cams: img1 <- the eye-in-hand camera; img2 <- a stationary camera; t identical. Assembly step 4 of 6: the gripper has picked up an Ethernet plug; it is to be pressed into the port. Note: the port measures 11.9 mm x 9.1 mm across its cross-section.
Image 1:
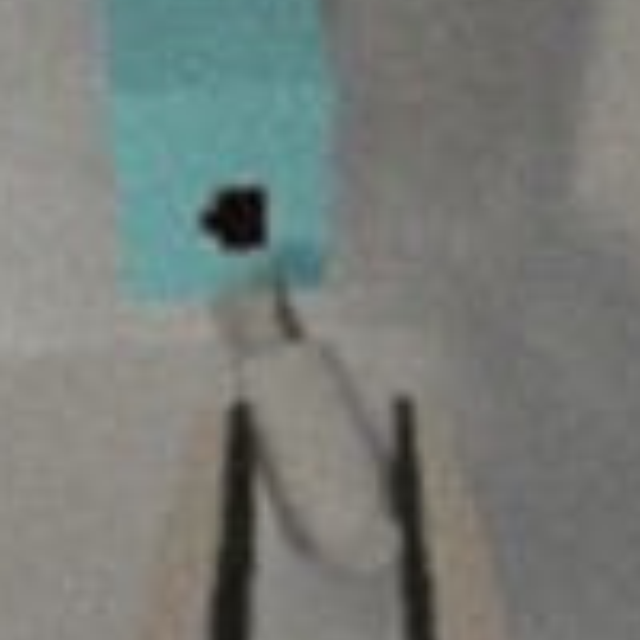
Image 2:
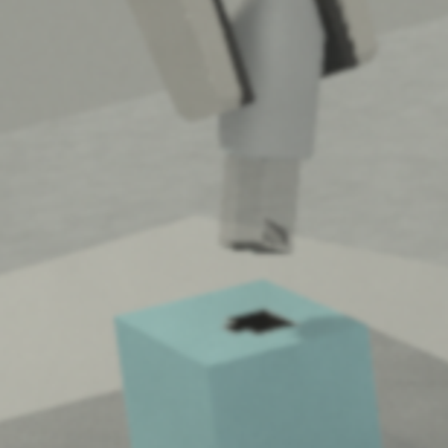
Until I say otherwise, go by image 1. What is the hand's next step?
Tilt the Ethernet plug's back end 13° to the left, pivoting on its tip. Turn it 3° clockwise, as seen from its back end. Move the Ethernet plug 2.0 mm nearer to the camera. Then guide it straight in.
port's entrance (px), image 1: (242, 219)
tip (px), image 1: (249, 298)
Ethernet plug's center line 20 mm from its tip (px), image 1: (299, 413)
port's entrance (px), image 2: (261, 321)
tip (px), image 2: (256, 247)
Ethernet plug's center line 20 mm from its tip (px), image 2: (266, 122)
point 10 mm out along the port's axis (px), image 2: (253, 261)
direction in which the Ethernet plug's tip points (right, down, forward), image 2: [-0.08, 0.99, 0.12]
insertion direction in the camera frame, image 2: [0.12, 0.97, 0.21]
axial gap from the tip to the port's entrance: 12.7 mm
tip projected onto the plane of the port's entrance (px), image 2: (265, 324)
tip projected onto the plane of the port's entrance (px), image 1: (241, 230)
